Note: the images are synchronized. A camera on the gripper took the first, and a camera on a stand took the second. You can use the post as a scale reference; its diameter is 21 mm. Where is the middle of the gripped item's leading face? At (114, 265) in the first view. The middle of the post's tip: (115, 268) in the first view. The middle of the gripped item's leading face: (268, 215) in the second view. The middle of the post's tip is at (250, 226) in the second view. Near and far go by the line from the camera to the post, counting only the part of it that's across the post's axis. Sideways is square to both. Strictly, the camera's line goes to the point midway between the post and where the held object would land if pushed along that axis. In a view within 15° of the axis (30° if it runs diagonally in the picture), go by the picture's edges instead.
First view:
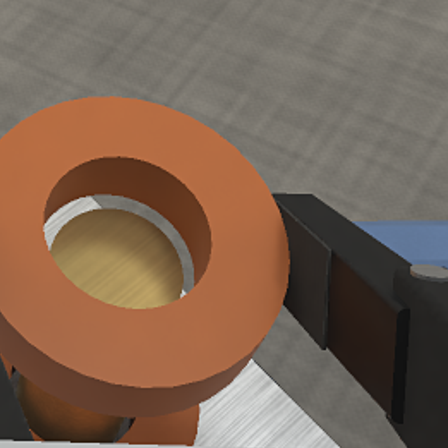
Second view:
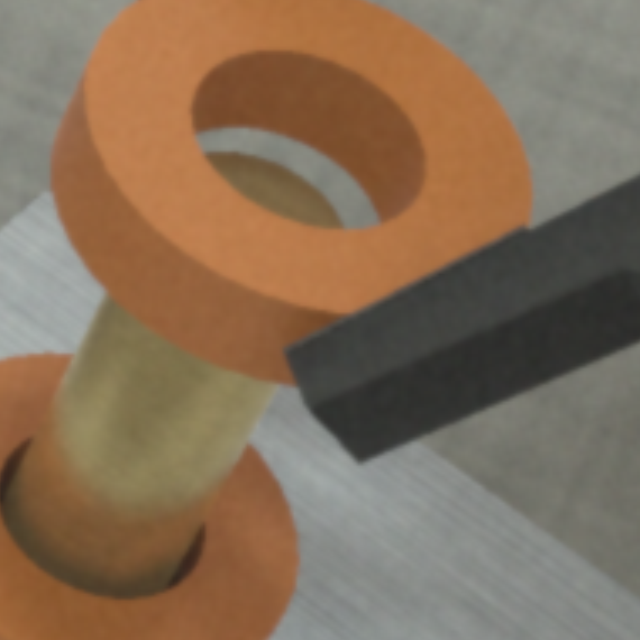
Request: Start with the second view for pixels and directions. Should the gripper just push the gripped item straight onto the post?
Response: Yes. It's lined up and straight, so slide it straight on.

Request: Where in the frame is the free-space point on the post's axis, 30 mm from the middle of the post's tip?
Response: (354, 28)

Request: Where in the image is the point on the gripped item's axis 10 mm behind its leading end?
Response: (301, 151)

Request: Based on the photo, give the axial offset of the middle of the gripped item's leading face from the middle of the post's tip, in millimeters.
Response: 2.6 mm

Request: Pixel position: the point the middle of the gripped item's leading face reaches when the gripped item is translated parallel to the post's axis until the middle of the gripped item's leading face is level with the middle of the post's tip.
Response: (259, 231)

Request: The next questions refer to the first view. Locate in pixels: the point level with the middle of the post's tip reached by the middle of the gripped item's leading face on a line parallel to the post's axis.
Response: (111, 272)

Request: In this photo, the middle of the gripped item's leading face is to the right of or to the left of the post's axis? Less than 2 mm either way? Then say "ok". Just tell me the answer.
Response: ok

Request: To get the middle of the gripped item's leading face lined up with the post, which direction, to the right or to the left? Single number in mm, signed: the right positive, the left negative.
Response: 0.4
